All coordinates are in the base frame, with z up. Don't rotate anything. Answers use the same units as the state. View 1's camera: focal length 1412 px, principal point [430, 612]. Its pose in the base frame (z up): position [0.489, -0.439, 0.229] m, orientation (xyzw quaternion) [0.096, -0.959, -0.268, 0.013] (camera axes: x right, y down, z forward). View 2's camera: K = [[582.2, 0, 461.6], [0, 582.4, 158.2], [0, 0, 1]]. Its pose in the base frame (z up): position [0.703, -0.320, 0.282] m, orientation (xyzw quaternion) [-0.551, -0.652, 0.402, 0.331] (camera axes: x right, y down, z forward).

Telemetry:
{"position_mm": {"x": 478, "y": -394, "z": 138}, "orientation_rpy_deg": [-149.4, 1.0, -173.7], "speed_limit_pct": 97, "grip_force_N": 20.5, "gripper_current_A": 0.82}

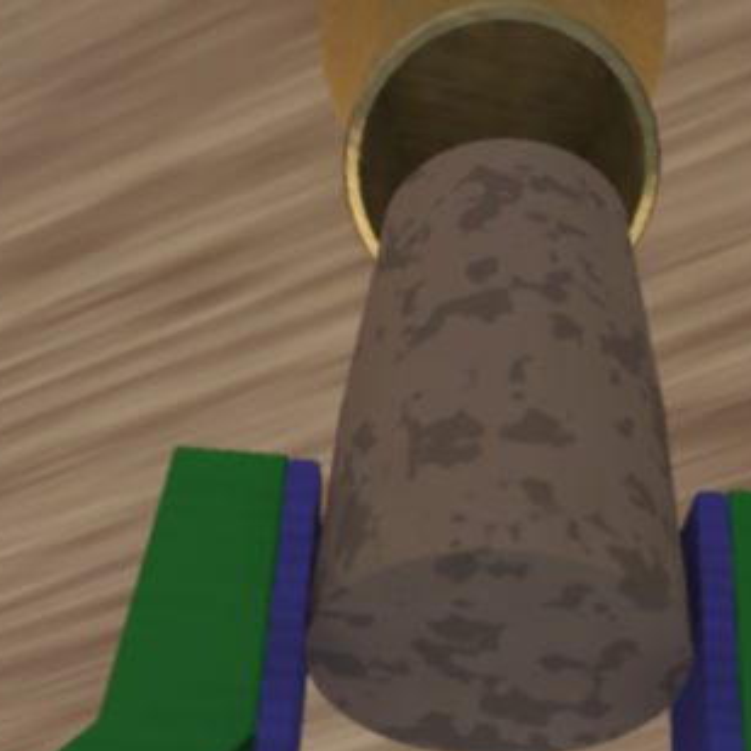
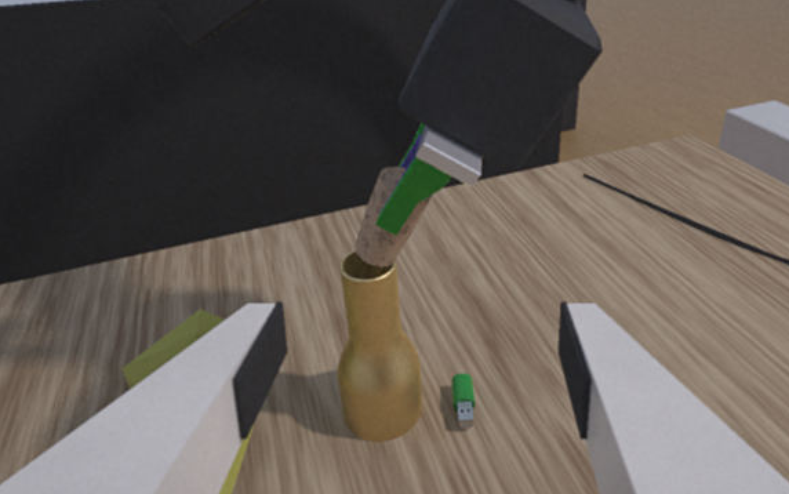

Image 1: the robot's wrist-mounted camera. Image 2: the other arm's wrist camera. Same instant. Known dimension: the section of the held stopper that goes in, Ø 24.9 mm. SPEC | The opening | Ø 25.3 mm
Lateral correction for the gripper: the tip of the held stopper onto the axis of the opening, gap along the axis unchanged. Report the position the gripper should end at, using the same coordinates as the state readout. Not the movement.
{"x": 479, "y": -398, "z": 138}
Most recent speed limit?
97%
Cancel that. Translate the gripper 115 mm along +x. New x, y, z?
{"x": 593, "y": -394, "z": 138}
